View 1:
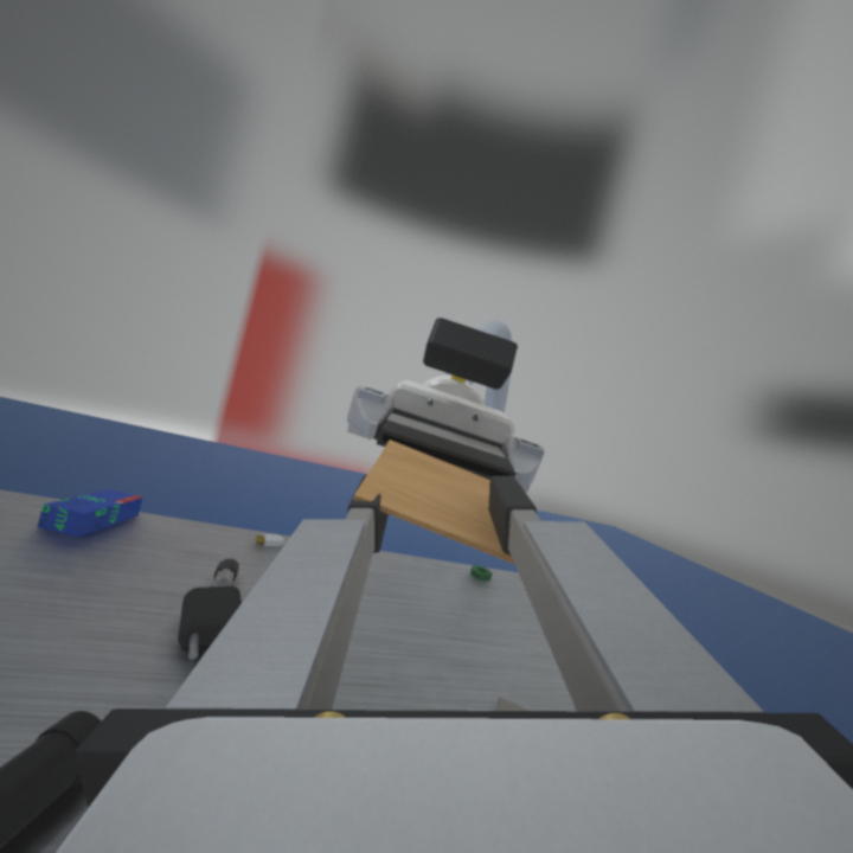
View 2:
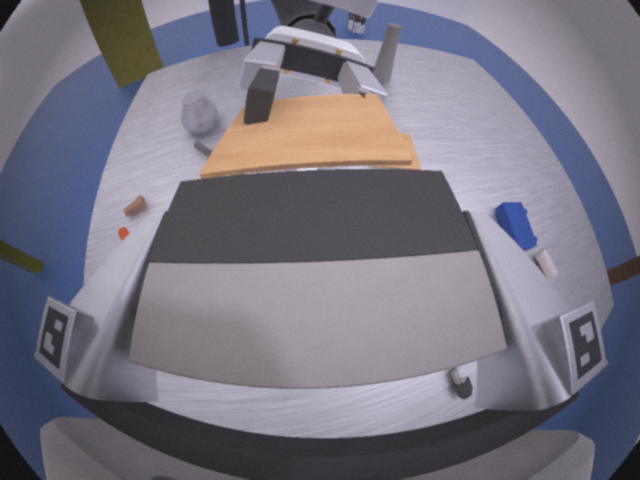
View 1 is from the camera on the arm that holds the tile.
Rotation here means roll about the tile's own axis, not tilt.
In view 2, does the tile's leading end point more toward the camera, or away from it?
Toward
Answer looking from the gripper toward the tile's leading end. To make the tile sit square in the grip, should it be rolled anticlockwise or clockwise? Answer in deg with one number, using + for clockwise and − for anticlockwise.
-21
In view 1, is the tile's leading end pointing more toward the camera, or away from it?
Away
